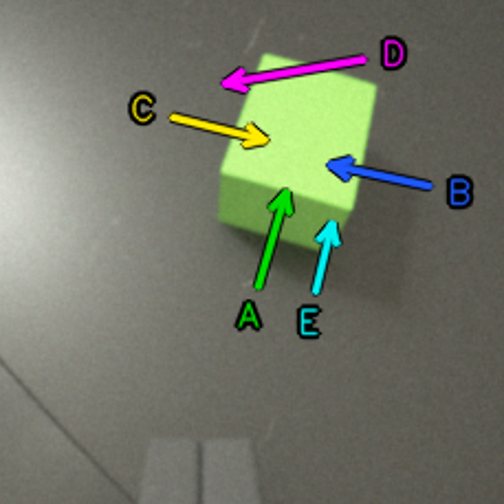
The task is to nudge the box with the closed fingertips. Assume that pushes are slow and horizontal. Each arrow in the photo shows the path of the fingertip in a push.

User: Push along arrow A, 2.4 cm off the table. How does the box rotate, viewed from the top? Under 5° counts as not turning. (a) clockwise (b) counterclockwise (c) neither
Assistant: c
